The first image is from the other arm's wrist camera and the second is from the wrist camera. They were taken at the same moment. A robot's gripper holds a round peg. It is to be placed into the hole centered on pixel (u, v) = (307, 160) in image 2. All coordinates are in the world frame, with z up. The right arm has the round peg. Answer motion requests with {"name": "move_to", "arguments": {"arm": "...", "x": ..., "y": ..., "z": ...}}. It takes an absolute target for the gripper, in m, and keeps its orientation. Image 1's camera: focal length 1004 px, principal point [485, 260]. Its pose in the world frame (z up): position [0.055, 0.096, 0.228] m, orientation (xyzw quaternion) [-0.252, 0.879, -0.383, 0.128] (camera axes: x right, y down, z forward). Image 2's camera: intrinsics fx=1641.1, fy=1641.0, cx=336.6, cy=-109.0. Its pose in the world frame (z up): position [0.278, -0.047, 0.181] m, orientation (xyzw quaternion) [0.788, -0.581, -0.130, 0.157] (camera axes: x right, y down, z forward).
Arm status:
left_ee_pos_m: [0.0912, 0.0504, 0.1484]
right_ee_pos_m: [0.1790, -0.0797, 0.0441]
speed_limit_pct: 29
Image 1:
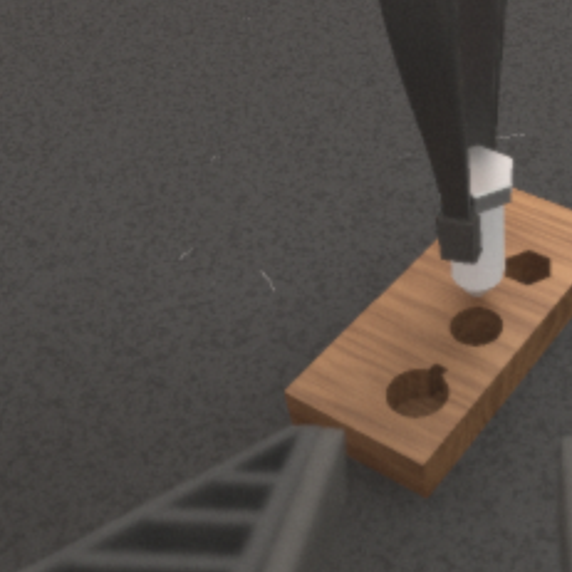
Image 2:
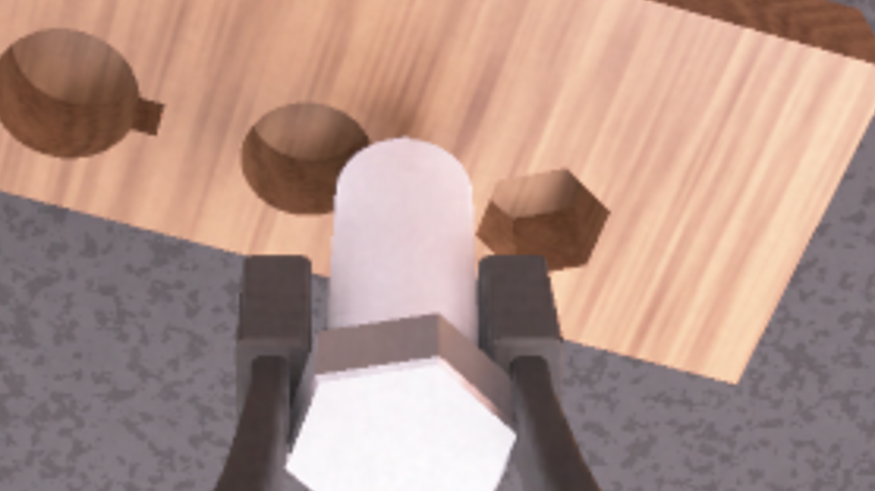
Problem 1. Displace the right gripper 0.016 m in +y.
{"name": "move_to", "arguments": {"arm": "right", "x": 0.1790, "y": -0.0637, "z": 0.0441}}
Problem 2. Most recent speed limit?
29%
